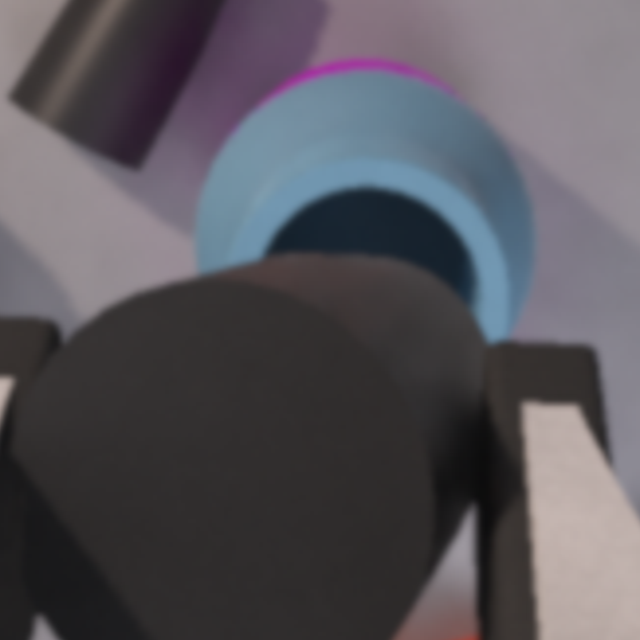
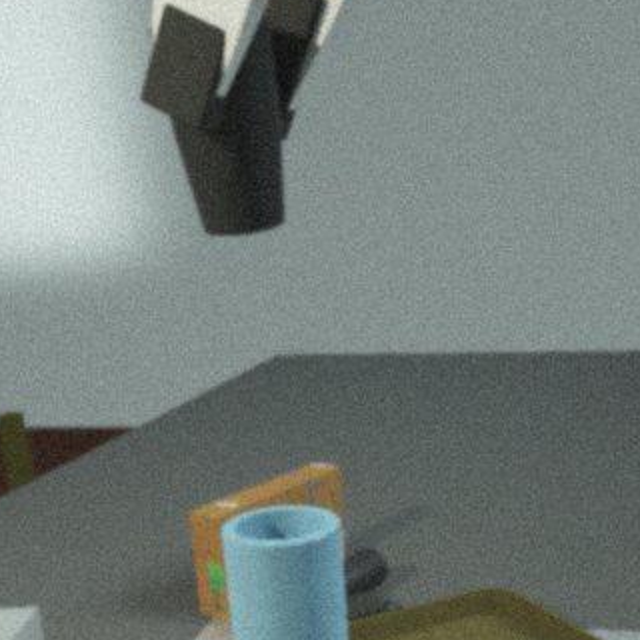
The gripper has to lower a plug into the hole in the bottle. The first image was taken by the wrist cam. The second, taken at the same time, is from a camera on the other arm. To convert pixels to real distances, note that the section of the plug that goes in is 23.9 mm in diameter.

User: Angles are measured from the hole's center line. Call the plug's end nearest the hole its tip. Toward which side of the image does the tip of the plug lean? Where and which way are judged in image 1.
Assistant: Right

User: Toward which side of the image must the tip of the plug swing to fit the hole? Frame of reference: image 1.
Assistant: Left

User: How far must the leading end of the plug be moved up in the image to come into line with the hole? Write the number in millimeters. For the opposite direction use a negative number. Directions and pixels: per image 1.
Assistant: -3

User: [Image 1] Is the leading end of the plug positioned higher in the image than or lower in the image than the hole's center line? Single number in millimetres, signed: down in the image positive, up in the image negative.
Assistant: -3

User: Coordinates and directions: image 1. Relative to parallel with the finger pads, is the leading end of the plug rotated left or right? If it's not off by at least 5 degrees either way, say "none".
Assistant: Right
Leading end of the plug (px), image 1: (370, 385)
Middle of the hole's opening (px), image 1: (367, 300)
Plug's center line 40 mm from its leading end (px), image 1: (226, 492)
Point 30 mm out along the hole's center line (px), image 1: (368, 339)
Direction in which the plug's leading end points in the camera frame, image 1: [0.23, 0.05, 0.97]
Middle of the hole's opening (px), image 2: (281, 524)
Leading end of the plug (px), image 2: (244, 225)
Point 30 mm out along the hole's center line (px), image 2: (271, 411)
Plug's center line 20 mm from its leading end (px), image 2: (228, 134)
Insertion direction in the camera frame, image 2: [0.04, 0.94, 0.33]
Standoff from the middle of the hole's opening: 75 mm
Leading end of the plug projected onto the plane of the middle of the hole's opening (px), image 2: (271, 523)
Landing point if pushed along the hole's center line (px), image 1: (367, 274)
